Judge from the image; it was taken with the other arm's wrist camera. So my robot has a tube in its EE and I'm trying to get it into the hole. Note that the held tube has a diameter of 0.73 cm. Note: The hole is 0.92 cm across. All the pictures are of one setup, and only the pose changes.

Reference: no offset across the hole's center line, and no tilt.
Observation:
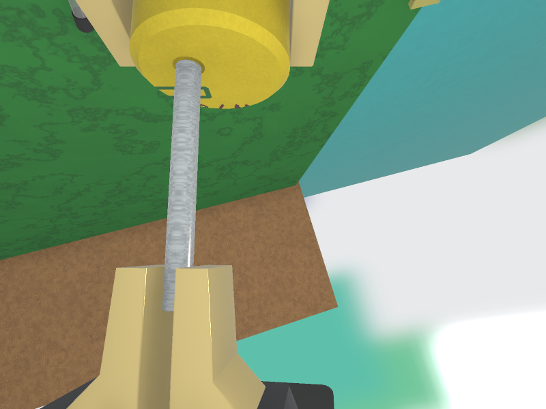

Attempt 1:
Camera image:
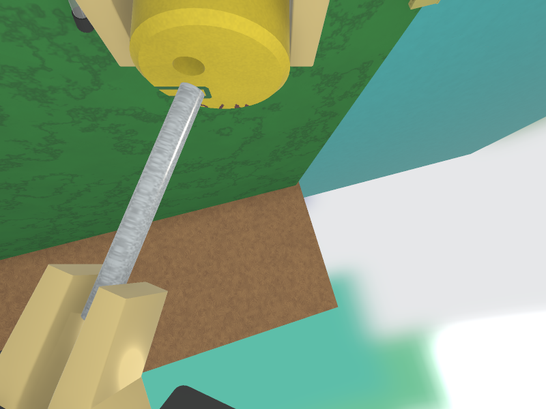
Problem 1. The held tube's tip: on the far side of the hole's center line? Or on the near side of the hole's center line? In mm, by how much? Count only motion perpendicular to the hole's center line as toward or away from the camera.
0.4 mm to the far side

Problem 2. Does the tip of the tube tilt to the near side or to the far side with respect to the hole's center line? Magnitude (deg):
6.5° to the near side

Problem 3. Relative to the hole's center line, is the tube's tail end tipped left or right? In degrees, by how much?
18.5° left

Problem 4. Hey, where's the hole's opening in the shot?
[188, 66]

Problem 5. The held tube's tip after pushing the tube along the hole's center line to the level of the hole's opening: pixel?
[193, 68]

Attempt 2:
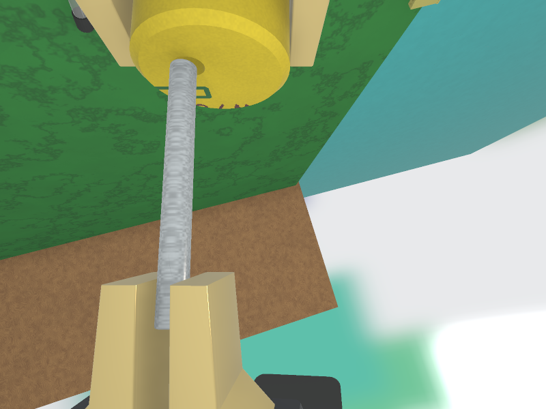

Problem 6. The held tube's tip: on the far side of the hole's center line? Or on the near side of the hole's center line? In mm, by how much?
3.2 mm to the near side

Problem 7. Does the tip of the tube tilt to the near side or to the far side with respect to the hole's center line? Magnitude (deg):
5.7° to the far side

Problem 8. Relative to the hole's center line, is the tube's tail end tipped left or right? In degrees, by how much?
0.3° right

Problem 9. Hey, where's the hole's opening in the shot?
[188, 66]

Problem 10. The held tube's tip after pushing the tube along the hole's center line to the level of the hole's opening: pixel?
[184, 58]

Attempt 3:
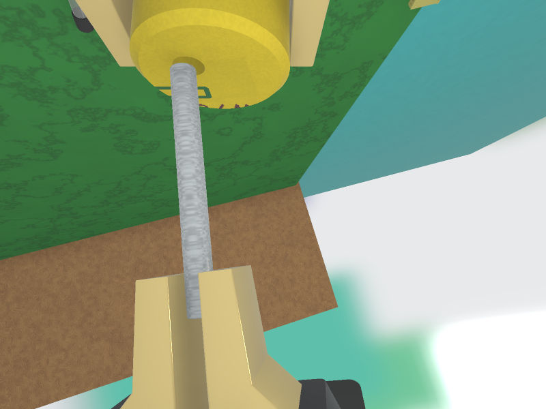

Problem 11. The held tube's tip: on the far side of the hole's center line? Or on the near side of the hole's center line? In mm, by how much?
0.7 mm to the near side

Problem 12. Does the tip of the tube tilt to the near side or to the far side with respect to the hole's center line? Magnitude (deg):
3.0° to the far side

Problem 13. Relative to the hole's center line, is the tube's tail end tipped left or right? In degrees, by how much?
6.4° right

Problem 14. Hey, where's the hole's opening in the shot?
[188, 66]

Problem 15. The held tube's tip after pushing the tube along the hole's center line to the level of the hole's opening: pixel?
[183, 64]

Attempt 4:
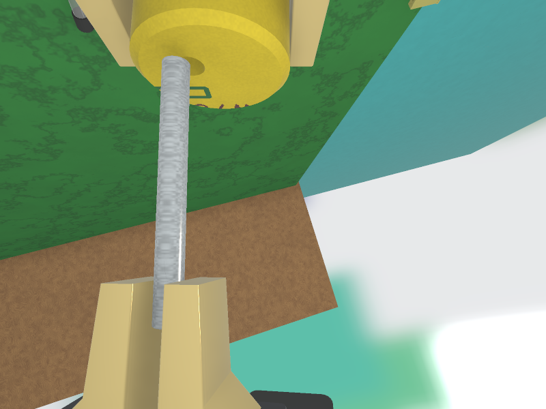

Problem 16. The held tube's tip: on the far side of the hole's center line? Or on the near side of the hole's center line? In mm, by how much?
5.9 mm to the near side

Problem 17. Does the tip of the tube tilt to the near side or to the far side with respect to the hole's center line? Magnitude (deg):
2.5° to the near side

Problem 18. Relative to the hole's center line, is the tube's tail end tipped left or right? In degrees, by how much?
1.1° right

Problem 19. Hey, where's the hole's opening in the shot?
[188, 66]

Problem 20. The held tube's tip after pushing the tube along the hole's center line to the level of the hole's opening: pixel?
[176, 51]
